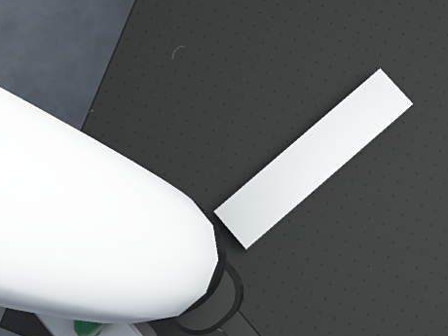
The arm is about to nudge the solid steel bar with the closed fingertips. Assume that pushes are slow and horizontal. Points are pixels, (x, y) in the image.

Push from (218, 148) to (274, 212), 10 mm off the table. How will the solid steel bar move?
It slides, and turns counterclockwise by about 20° (seen from above).
